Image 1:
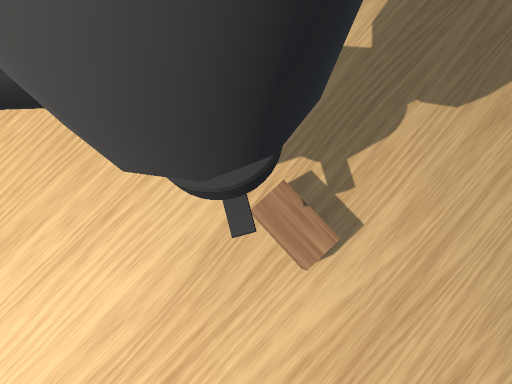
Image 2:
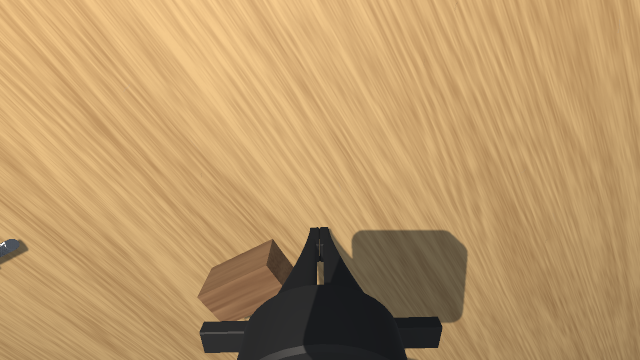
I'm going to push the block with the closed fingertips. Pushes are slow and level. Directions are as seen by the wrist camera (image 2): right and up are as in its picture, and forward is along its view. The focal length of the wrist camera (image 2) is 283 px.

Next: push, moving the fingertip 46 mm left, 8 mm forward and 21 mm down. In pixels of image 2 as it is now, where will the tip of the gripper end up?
(253, 263)

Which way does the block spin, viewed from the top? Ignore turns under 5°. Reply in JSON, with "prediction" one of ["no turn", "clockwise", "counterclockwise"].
{"prediction": "counterclockwise"}

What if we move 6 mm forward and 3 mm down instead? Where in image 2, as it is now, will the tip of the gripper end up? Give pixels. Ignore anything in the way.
(320, 238)
